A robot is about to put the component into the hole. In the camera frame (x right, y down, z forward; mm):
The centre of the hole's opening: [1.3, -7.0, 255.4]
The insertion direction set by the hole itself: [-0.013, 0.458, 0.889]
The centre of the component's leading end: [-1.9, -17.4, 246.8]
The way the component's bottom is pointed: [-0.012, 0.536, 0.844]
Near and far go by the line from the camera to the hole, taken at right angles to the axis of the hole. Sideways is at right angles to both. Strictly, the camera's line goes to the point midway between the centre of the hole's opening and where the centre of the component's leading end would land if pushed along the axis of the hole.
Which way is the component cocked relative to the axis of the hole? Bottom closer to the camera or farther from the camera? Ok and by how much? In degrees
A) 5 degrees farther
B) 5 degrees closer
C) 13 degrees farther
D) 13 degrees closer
B

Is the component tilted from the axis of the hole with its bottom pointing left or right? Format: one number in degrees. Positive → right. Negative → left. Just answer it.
0

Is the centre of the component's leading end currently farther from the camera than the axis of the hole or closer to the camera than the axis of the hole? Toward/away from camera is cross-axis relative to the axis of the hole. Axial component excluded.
farther

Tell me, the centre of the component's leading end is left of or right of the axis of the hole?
left
